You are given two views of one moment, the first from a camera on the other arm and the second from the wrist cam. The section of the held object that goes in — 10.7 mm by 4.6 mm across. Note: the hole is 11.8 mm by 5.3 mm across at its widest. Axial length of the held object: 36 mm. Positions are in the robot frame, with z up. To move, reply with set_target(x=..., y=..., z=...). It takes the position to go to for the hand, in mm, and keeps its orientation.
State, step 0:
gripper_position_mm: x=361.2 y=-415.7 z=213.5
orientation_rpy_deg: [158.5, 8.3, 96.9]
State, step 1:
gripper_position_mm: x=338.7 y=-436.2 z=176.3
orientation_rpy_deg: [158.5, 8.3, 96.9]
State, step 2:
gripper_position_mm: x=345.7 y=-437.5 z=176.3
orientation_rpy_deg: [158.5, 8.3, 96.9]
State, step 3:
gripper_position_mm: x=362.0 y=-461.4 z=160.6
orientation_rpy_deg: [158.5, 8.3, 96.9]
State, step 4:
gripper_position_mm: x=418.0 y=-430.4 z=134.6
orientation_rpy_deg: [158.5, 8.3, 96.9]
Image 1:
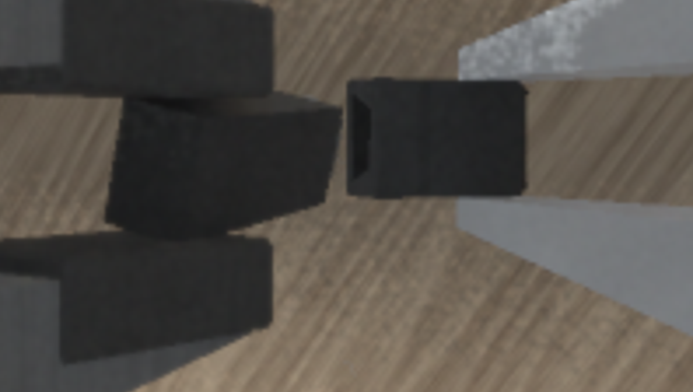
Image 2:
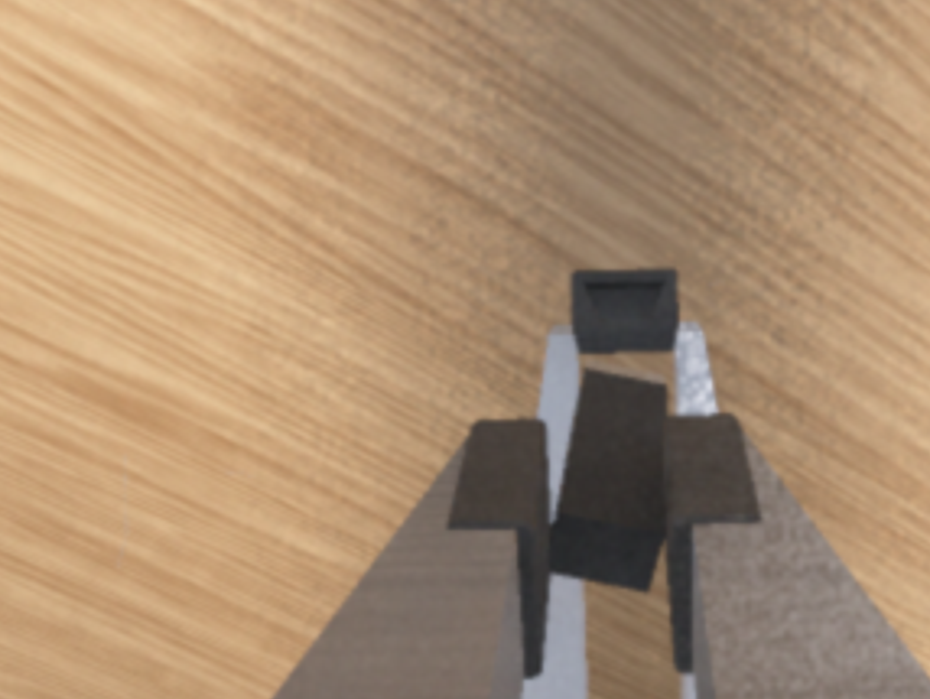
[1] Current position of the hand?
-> x=418.0 y=-430.4 z=134.6
